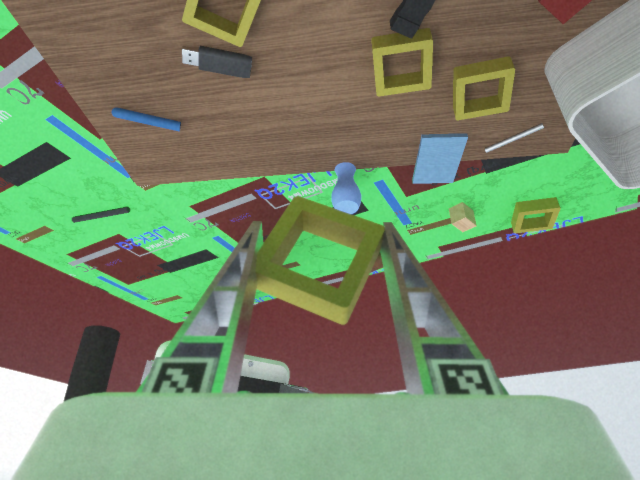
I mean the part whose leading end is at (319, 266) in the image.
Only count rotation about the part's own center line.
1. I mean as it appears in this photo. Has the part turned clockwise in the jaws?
Yes

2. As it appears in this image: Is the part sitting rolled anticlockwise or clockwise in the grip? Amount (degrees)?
Clockwise, 24.3°
